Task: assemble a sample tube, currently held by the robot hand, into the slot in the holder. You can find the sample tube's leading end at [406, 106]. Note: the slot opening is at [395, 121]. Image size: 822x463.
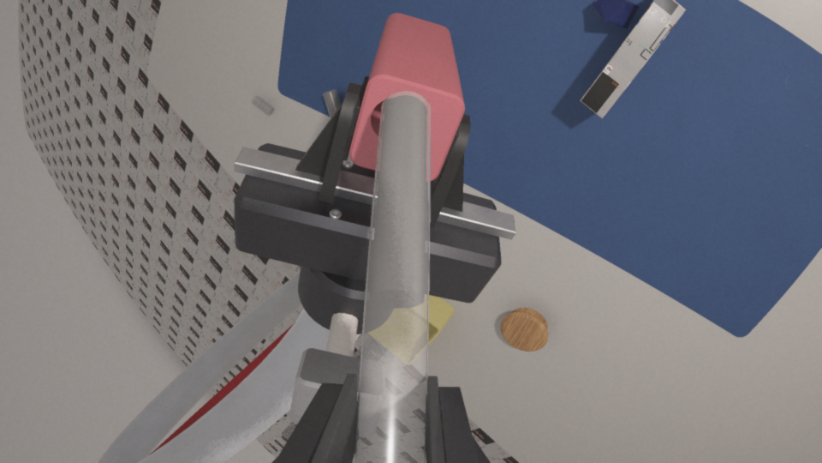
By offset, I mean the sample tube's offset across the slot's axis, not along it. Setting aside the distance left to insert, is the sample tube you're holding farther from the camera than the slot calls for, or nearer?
Nearer

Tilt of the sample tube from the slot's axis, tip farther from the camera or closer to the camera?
closer

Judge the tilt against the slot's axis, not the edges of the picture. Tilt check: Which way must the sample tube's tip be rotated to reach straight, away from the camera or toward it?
The tip must be rotated 20° away from the camera.
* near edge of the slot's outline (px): [398, 98]
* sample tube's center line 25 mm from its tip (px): [403, 170]
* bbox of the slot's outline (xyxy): [370, 98, 421, 142]
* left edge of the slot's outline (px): [370, 118]
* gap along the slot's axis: 14.0 mm
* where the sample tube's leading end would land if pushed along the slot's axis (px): [407, 89]
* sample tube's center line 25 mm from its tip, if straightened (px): [403, 146]
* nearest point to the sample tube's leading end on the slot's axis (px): [393, 140]
